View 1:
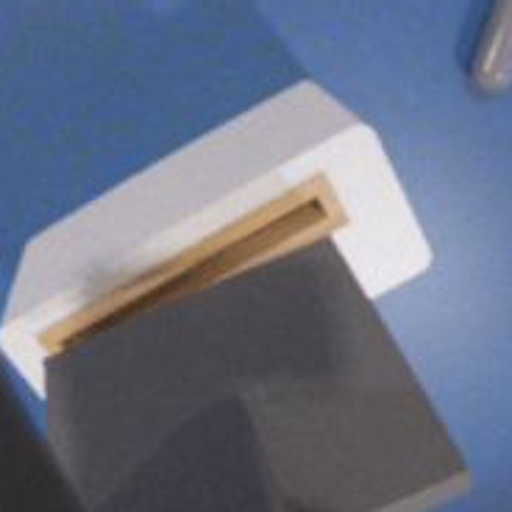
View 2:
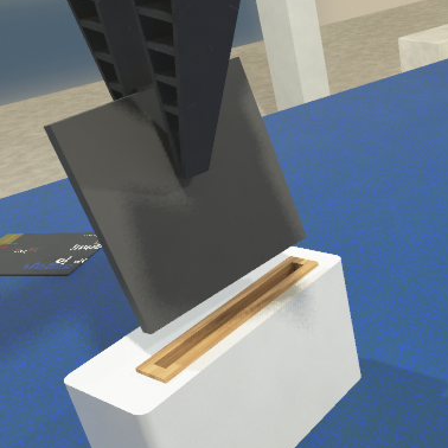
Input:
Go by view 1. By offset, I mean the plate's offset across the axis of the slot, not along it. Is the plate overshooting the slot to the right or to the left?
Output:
left
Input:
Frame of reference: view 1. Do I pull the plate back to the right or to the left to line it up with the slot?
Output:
right
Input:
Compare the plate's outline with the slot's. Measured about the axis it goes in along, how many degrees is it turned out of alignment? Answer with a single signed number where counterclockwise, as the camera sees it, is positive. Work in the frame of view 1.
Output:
-7 degrees
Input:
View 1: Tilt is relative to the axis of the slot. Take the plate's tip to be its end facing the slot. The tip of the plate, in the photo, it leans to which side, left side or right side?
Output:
left
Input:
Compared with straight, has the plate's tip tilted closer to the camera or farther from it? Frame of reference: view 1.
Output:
Closer to the camera.
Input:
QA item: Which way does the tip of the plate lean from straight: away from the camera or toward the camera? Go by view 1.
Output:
The tip leans 11° toward the camera.
